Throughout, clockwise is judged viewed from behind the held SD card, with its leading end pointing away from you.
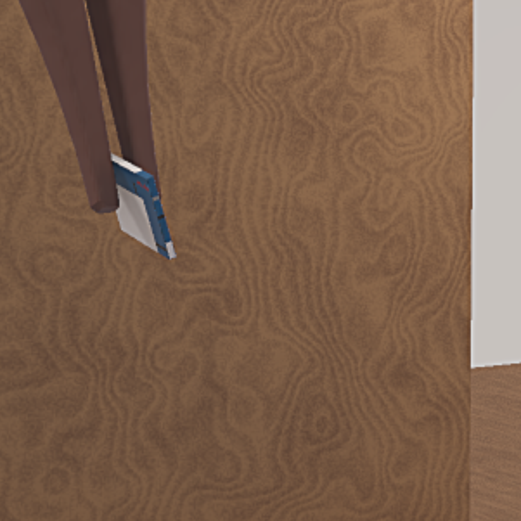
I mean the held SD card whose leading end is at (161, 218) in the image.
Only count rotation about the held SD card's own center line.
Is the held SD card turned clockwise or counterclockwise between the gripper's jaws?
Clockwise

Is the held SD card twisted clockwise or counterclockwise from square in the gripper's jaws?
Clockwise
